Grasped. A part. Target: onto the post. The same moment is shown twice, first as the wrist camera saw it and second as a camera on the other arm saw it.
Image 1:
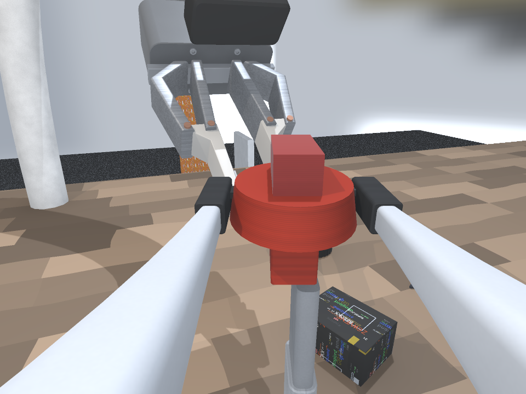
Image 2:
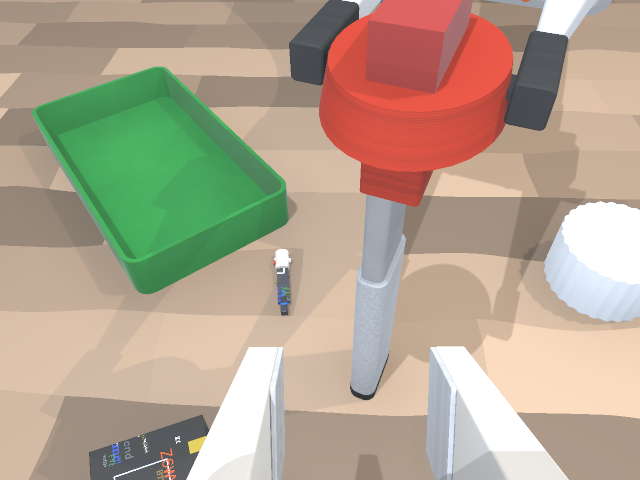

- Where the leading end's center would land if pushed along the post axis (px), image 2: (405, 167)
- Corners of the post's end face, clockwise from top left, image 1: (291, 254), (311, 254), (321, 292), (297, 292)
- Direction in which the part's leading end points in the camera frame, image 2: [0.02, 0.68, 0.74]
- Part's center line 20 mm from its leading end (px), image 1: (291, 214)
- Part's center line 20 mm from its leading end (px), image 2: (413, 102)
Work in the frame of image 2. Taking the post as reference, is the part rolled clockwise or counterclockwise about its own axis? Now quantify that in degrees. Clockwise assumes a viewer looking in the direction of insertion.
0.0°
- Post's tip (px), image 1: (305, 271)
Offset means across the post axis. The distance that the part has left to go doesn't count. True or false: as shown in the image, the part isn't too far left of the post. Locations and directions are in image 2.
True
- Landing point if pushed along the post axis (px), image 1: (290, 263)
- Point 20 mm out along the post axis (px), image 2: (399, 93)
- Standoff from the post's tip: 0.0018 m
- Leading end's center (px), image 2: (405, 162)
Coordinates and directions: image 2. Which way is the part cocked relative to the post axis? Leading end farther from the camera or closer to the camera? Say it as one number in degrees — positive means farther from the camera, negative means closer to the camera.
0.0
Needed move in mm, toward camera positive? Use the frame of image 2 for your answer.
-6.6 mm
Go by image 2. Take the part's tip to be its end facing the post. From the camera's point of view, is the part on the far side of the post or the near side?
The near side
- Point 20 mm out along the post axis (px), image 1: (307, 225)
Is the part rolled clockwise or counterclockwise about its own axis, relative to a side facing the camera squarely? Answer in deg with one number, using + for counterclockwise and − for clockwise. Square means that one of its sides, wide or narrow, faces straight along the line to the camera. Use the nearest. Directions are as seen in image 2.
-11.7
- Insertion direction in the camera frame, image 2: [0.02, 0.68, 0.74]
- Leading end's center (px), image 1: (290, 260)
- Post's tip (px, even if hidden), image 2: (392, 152)
